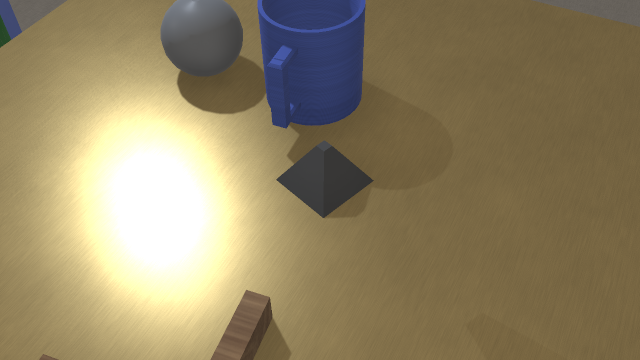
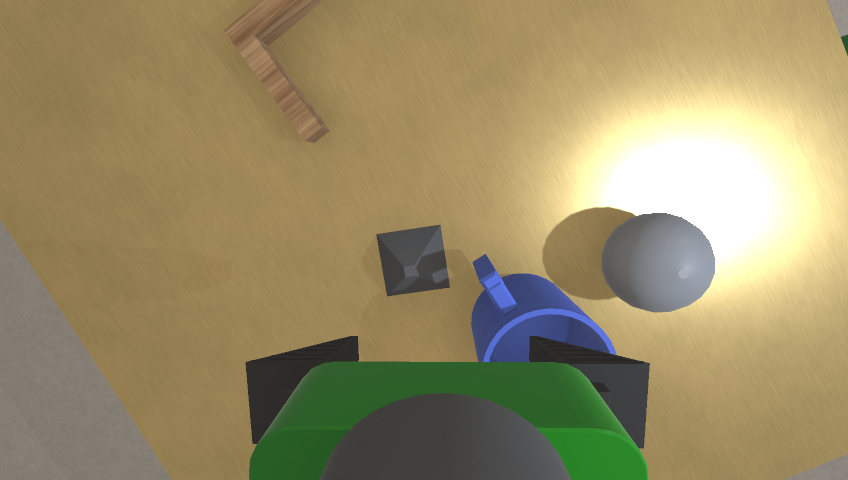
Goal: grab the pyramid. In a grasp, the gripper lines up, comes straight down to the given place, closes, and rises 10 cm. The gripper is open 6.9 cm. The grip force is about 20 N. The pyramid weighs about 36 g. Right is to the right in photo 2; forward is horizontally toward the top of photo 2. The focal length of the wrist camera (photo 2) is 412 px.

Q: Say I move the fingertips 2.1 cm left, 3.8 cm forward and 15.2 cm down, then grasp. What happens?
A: The fingers miss it, and close on air.

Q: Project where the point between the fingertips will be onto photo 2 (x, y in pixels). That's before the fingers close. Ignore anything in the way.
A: [414, 217]

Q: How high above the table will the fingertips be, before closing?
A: 1.9 cm
